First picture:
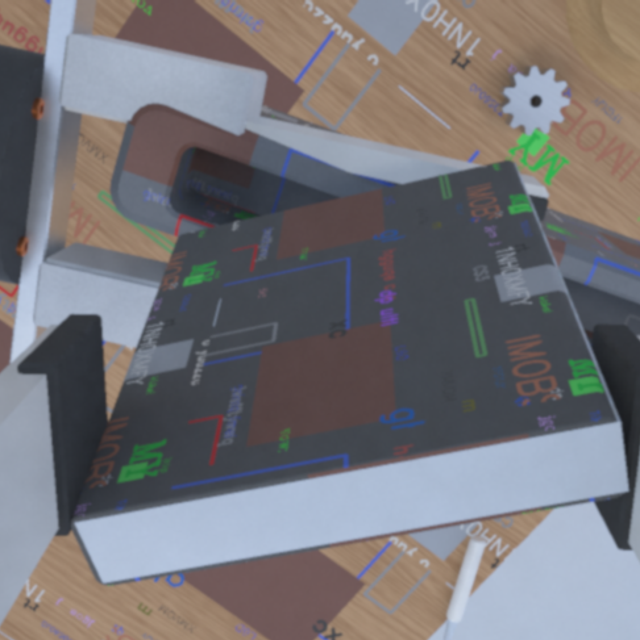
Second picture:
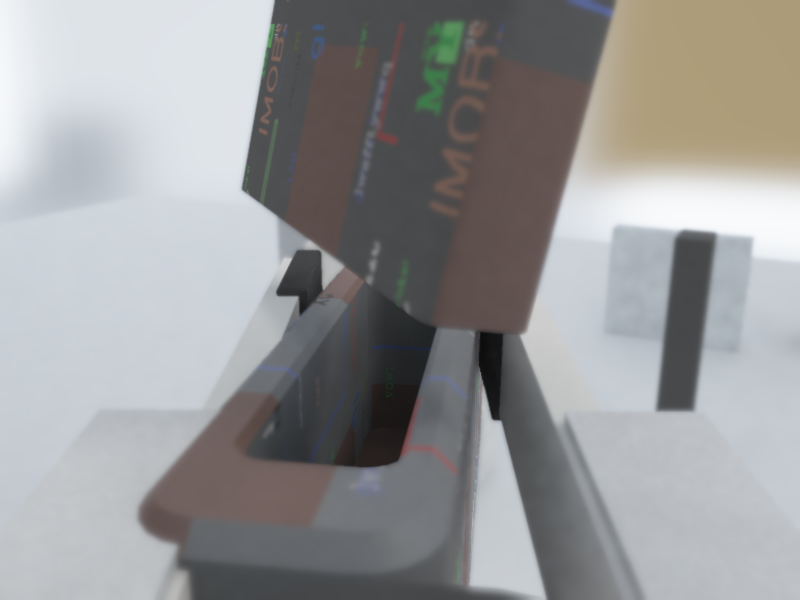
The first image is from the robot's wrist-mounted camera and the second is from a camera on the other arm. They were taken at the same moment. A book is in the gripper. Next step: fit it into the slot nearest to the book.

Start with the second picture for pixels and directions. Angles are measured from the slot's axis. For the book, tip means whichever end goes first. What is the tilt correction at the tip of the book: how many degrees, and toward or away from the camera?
2° away from the camera

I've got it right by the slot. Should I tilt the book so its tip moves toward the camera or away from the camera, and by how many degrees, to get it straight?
Tip away from the camera, 2°

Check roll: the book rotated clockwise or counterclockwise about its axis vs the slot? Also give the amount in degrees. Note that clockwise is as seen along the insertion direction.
Counterclockwise, 33 deg

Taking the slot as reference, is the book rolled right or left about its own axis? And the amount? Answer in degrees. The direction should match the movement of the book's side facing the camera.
Right, 33 deg

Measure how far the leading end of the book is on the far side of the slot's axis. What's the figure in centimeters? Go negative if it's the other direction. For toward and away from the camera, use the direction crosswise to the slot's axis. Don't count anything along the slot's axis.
0.2

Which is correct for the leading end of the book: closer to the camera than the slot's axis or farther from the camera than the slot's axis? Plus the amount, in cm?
Farther, 0.2 cm

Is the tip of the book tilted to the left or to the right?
The tip is tilted to the left.

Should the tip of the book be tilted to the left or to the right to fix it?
The tip should be tilted to the right.

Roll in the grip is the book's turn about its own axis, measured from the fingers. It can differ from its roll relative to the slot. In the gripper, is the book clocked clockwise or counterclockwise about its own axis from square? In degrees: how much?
Counterclockwise, 14 deg
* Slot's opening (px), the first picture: (335, 233)
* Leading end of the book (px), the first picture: (347, 225)
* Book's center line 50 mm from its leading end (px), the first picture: (345, 328)
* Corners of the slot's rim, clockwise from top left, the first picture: (184, 142), (505, 256), (479, 319), (164, 209)
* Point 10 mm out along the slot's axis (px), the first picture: (334, 241)
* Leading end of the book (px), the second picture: (347, 243)
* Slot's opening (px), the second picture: (378, 334)
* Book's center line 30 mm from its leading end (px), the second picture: (390, 36)
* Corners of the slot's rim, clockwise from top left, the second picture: (369, 269), (451, 272), (395, 465), (235, 453)
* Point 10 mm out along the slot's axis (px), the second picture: (378, 269)
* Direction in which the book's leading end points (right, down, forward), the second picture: [-0.22, 0.95, 0.23]
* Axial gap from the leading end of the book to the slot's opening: 1.4 cm
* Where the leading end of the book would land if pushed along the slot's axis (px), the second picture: (348, 329)
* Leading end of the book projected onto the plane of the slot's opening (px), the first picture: (347, 215)
